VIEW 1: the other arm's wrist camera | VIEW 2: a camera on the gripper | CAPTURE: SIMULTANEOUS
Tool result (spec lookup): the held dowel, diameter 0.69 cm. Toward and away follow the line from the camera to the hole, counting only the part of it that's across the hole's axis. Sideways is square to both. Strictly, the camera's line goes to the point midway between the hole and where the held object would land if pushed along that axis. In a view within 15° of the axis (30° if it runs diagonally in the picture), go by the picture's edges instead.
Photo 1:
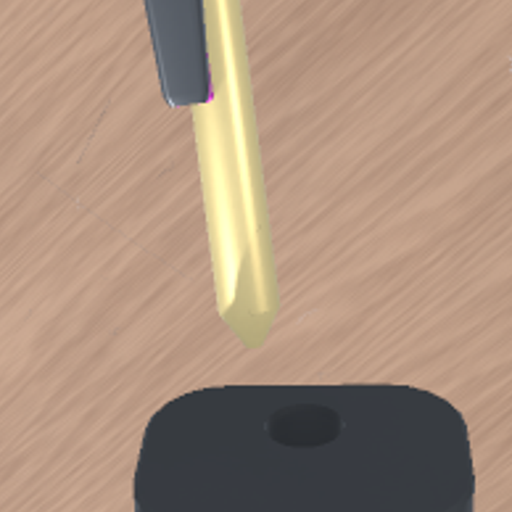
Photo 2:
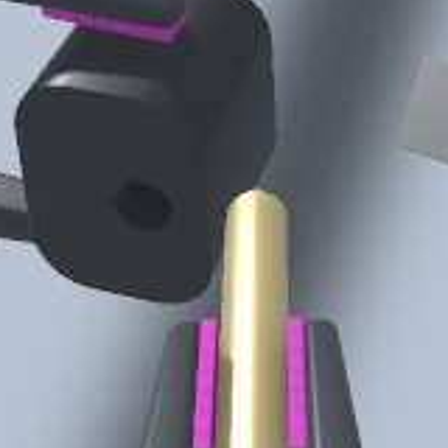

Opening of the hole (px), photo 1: (304, 425)
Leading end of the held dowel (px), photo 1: (254, 346)
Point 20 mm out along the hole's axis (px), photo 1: (301, 244)
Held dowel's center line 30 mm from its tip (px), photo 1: (218, 76)
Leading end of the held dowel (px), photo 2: (257, 195)
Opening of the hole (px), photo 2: (143, 206)
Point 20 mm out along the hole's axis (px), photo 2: (72, 330)
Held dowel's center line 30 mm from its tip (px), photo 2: (253, 378)
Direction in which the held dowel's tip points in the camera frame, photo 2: [-0.03, -0.37, 0.93]
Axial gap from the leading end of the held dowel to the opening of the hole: 0 mm
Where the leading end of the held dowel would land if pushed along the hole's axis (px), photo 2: (258, 192)
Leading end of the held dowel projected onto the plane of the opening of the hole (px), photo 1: (254, 350)
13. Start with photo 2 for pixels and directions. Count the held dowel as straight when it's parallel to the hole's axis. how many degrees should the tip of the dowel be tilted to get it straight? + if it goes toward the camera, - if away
+15°
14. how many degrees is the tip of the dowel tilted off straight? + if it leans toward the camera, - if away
-15°
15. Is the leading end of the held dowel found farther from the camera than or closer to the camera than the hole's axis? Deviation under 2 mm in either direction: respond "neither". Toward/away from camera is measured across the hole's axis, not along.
Closer
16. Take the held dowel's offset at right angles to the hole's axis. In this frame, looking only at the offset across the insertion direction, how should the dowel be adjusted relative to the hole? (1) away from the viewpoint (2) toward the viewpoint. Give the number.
1
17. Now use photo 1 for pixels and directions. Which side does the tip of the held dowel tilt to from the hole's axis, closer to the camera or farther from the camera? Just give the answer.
Closer
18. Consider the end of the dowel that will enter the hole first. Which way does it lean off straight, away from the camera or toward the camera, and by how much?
Toward the camera, 19°
